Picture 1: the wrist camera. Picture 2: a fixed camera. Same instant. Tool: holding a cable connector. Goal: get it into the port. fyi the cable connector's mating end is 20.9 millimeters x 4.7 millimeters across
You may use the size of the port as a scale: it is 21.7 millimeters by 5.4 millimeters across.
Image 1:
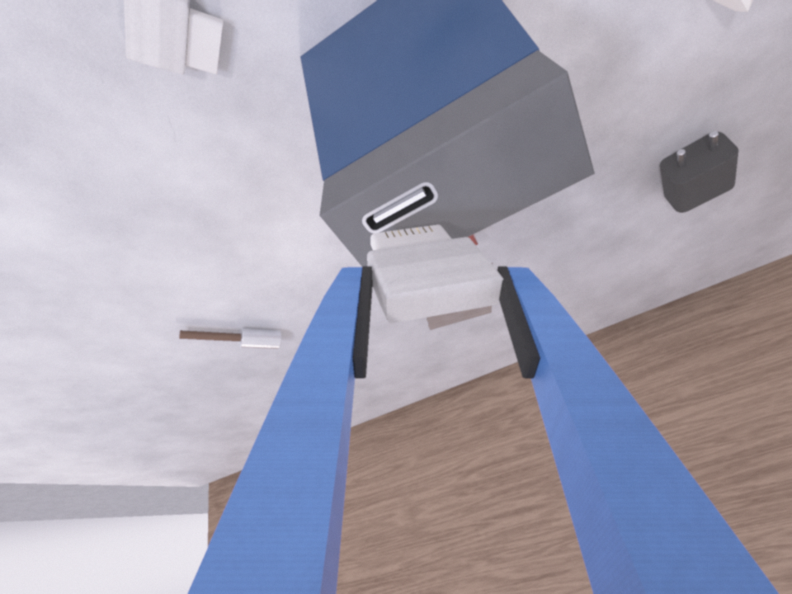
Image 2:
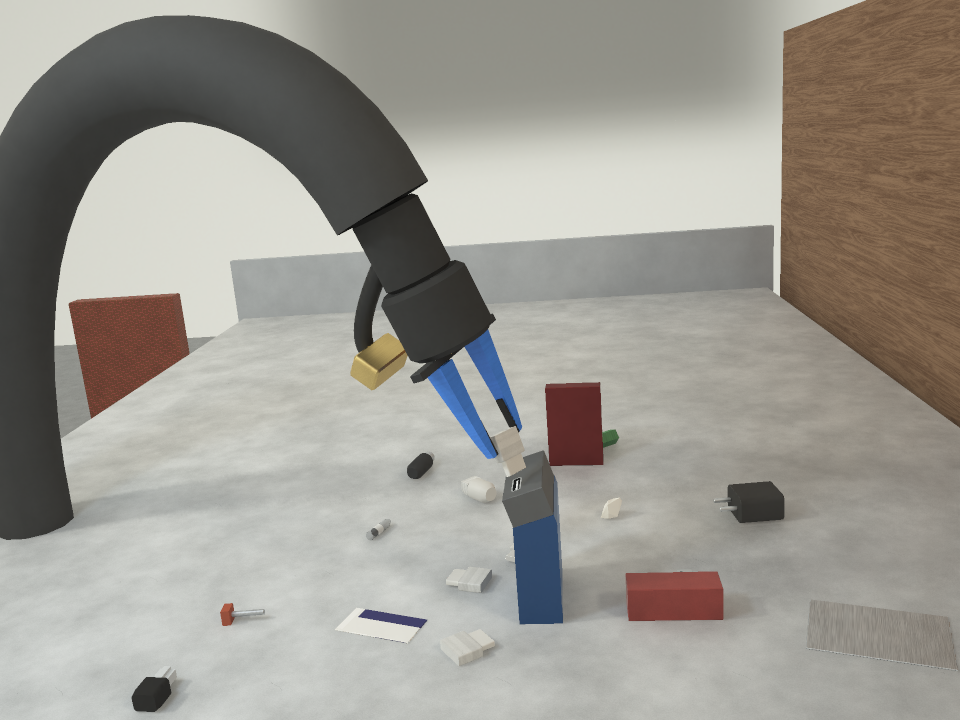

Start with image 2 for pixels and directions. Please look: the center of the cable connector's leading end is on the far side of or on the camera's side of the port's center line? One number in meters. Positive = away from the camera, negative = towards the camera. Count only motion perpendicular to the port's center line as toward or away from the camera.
-0.0012
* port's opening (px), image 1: (399, 208)
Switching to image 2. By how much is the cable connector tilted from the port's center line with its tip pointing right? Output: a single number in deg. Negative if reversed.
-2
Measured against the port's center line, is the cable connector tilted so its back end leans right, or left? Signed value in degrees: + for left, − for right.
-2
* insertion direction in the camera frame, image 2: [0.37, 0.90, 0.21]
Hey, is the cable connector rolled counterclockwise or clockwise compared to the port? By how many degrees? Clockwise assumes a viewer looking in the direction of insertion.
clockwise, 30°
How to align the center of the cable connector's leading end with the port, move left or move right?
left
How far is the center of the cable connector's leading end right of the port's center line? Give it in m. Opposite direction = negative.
+0.0035
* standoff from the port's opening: 0.0092 m
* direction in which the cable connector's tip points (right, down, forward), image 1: [-0.25, -0.56, 0.79]
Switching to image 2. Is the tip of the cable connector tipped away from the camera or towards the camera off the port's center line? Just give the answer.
towards
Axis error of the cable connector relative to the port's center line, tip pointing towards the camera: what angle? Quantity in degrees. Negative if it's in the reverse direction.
+12
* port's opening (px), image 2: (516, 484)
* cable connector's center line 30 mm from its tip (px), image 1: (443, 295)
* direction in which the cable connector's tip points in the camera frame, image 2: [0.34, 0.94, 0.00]
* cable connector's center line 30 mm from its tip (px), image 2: (502, 434)
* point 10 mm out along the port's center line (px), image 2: (511, 472)
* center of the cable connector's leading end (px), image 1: (406, 236)
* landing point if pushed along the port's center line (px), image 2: (521, 483)
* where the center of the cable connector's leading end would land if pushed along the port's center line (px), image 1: (404, 218)
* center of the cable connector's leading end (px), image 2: (516, 472)
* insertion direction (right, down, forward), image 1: [-0.07, -0.67, 0.74]
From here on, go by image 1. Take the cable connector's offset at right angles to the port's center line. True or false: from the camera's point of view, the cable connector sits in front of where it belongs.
False
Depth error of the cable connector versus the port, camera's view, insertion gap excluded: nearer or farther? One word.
farther
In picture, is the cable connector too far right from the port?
Yes
